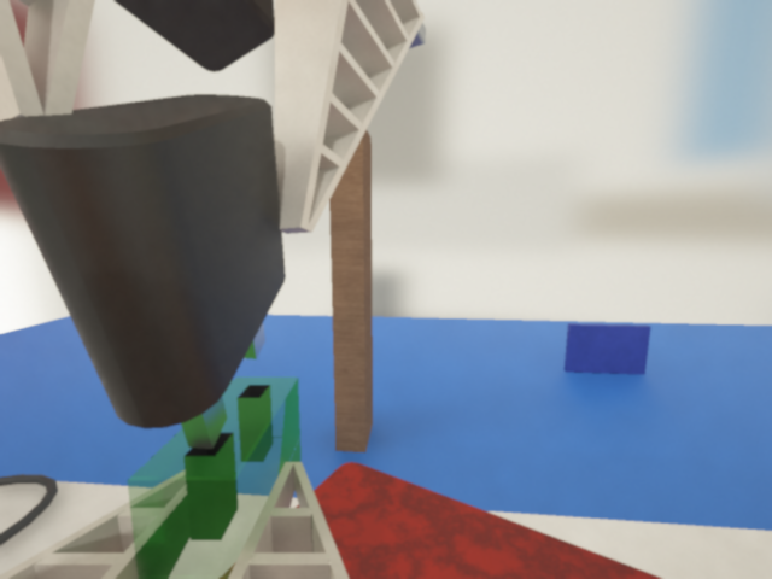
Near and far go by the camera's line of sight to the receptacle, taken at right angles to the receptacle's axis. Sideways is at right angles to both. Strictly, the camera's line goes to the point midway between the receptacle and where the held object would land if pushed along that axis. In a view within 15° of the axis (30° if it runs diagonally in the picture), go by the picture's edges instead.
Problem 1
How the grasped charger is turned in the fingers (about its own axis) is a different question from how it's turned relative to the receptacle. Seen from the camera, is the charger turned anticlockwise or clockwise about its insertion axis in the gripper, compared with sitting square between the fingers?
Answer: Anticlockwise
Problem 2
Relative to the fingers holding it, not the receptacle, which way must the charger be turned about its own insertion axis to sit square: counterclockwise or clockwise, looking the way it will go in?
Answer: Clockwise
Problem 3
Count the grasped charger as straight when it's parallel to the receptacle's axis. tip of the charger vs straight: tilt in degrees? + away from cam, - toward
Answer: +23°
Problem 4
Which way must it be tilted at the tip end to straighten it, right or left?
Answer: left
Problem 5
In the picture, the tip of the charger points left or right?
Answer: right
